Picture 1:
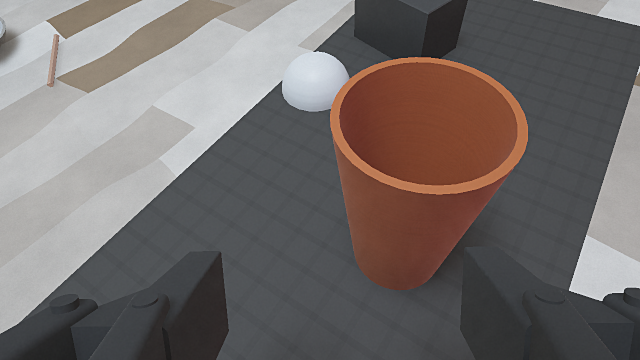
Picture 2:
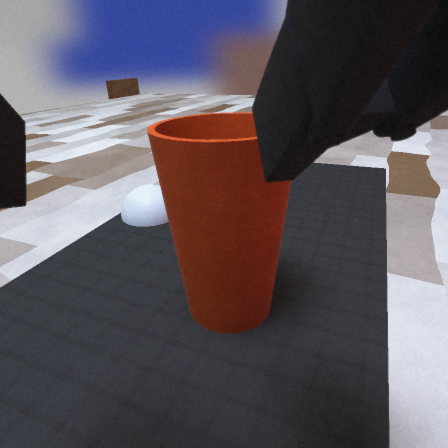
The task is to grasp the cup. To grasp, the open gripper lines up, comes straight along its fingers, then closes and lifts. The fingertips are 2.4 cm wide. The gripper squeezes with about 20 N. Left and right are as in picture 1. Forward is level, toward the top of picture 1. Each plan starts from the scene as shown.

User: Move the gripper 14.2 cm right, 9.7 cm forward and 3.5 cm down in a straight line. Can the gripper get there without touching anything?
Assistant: No

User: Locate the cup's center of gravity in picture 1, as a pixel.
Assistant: [407, 199]

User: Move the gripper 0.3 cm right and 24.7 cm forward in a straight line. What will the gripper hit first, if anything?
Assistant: The cup

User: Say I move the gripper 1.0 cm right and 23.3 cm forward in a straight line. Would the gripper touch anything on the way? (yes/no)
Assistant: yes
